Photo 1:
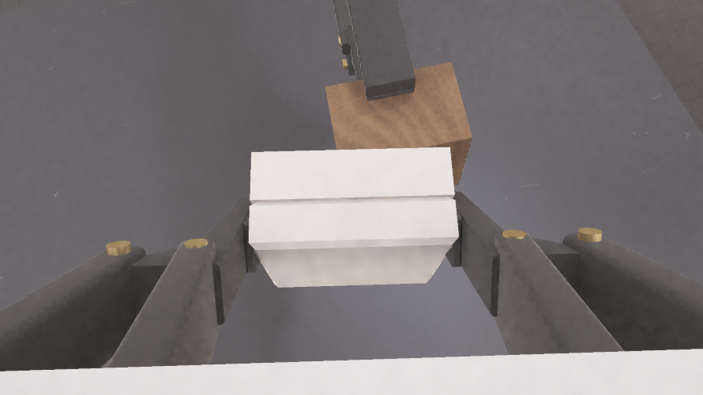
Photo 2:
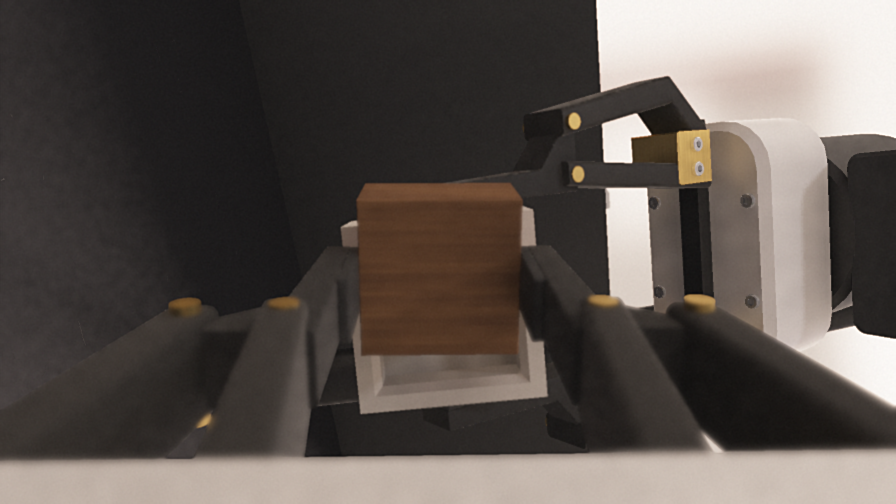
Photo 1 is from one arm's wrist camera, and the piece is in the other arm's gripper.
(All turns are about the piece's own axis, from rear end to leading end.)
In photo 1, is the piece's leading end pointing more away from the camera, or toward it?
toward

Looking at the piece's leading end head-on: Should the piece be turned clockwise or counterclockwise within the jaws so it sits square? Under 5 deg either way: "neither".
neither
